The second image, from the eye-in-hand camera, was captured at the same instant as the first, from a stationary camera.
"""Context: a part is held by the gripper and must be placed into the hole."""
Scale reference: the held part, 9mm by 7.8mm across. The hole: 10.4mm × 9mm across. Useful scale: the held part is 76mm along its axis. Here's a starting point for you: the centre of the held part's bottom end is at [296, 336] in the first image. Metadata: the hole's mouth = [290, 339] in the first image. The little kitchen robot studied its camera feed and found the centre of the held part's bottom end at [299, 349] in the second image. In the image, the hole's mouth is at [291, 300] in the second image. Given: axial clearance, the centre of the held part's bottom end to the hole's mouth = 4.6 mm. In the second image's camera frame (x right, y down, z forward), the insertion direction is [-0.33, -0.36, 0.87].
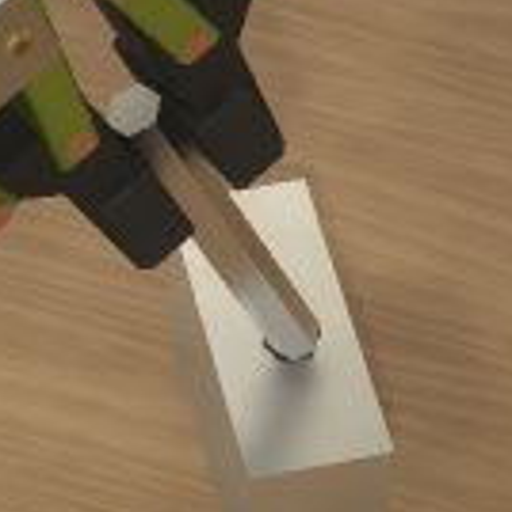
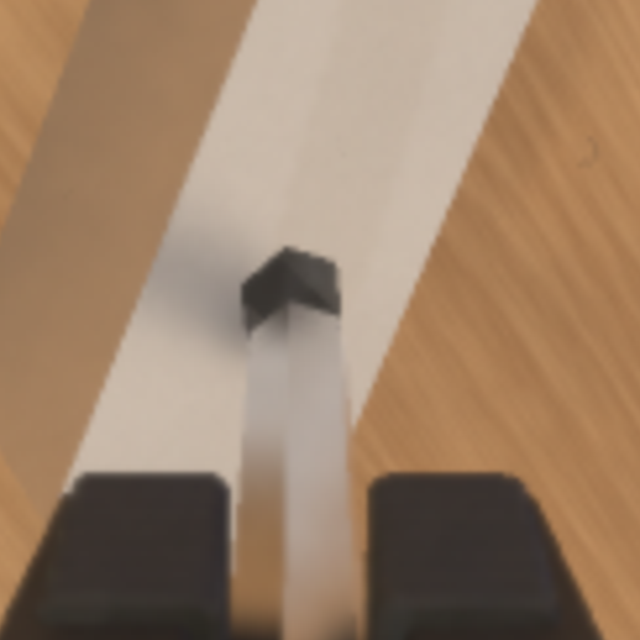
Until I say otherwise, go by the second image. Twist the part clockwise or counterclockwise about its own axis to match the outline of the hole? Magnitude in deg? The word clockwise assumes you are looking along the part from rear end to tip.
Clockwise, 3°
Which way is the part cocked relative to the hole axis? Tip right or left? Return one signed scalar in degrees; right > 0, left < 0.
21
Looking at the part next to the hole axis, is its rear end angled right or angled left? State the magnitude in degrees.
Left, 21°
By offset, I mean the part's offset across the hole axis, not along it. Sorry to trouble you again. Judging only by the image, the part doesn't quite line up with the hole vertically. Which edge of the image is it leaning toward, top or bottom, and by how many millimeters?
Bottom, 2.7 mm
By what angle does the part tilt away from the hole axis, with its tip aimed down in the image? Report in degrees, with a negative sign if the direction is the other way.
5
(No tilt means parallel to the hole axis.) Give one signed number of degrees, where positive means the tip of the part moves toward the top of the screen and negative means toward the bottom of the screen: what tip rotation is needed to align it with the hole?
5
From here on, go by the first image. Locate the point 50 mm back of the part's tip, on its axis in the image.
[194, 195]
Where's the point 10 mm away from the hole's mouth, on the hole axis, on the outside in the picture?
[292, 303]
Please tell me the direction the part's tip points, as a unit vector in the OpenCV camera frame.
[0.34, 0.43, 0.84]
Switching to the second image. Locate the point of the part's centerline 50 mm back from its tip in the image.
[298, 576]
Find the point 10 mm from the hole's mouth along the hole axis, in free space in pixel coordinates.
[333, 341]
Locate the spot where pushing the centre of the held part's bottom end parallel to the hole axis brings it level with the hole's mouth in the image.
[280, 331]
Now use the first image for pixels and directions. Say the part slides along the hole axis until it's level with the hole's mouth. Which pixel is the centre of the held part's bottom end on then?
[296, 352]
